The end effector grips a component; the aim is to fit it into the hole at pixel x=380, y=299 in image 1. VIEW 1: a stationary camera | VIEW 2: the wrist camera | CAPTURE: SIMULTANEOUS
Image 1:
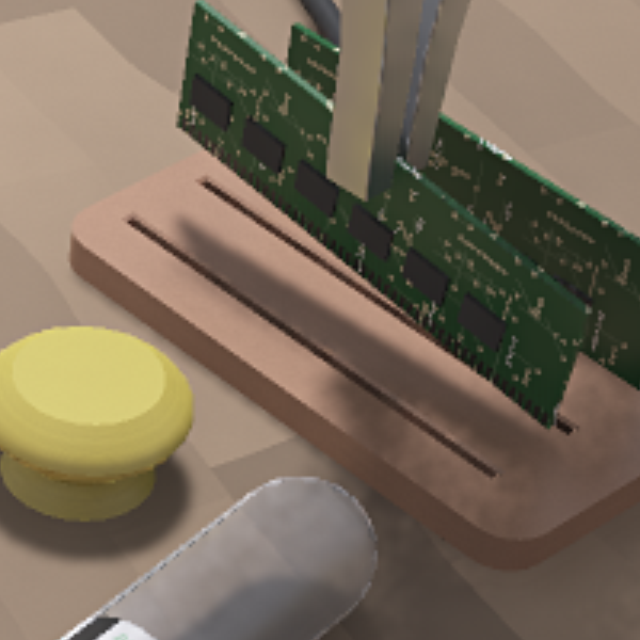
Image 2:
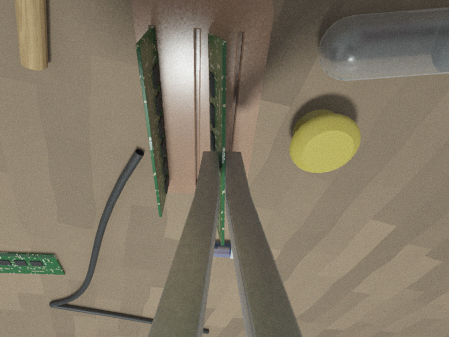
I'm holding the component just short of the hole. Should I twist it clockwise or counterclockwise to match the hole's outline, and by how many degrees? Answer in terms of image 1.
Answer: Clockwise, 2 degrees.
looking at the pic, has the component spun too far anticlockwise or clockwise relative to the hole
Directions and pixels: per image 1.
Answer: anticlockwise
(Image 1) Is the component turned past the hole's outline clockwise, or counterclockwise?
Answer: counterclockwise
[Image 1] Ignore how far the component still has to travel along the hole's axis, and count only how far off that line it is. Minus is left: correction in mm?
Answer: 5 mm
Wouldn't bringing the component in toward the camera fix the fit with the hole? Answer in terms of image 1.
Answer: No
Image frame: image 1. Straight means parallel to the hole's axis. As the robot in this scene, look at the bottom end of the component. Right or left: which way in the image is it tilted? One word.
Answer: left
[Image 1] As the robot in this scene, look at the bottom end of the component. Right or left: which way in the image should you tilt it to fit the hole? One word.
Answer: right
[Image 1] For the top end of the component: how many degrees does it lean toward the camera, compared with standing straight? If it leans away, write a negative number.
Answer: +14°
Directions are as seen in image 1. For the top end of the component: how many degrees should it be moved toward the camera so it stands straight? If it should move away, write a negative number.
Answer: -14°
